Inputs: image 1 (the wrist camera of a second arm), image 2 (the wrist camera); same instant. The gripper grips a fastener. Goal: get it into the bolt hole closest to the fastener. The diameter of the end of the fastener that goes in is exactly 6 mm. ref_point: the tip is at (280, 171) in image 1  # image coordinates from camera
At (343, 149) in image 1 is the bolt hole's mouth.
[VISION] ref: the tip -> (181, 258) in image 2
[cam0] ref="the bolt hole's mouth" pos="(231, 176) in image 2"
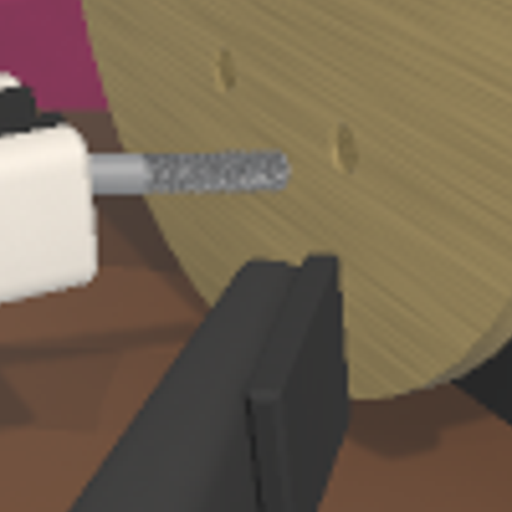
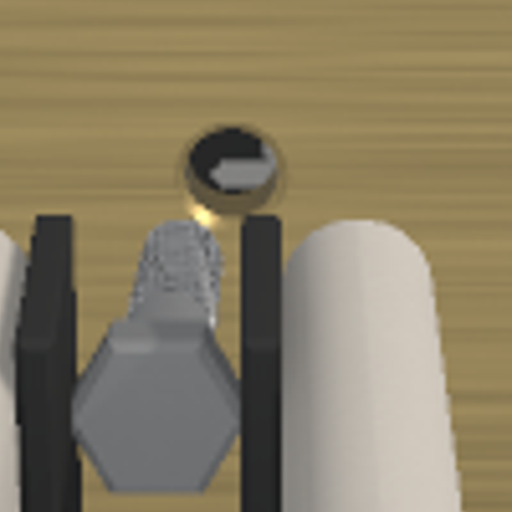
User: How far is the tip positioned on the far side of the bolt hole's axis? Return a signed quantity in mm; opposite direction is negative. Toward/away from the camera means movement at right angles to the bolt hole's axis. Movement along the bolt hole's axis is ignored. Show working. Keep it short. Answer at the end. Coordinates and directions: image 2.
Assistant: Image 2: tip at (181, 258), bolt hole at (231, 176)
Image 1: tip at (280, 171), bolt hole at (343, 149)
Let g be the gap along the axis, d the offset away from image 2's camera, and s the offset to the right in image 2
s ≈ -3.3 mm
In image 2 it looks 6.0 mm out along the axis: 0.31 g + 0.95 d + 0.02 s = 6.0
In image 1 it looks 9.8 mm out along the axis: 0.89 g + 0.21 d - 0.42 s = 9.8
Solving: g = 8.6 mm, d = 3.6 mm
Answer: 3.6
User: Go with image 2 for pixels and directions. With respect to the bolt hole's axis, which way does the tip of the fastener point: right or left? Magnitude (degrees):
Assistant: 1° right
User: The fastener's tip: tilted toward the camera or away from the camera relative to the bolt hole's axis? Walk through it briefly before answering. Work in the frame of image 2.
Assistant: If it were straight, the fastener would be seen about 20° from end-on
It's seen about 12° from end-on
Its tail end leans 20 - 12 = 8° toward the camera, so its tip points away from the camera
Answer: Away
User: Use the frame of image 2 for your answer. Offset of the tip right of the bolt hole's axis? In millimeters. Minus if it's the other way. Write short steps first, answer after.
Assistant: Tip at (181, 258), bolt hole at (231, 176)
Gap along the axis ≈ 8.7 mm
Pushed straight in, it lands at (184, 219)
Its miss has a component of 44.1 px left
Scale that way ≈ 13.39 px/mm
Offset = 44.1 / 13.39 = 3.3 mm
Answer: -3.3
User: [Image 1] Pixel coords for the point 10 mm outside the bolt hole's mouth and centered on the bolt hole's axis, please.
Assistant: (284, 158)
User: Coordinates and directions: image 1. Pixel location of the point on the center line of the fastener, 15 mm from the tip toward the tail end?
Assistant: (190, 172)
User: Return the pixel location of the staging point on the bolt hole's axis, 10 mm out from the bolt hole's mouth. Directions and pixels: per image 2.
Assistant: (229, 219)
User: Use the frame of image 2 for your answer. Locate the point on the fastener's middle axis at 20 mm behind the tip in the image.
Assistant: (171, 322)
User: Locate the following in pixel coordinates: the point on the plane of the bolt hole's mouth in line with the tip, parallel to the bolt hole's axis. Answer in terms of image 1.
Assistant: (331, 162)
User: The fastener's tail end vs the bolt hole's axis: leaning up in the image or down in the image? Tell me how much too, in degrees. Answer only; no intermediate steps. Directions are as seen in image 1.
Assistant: 7° up
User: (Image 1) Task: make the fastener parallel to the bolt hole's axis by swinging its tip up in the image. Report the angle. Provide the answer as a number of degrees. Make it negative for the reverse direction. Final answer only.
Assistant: 7
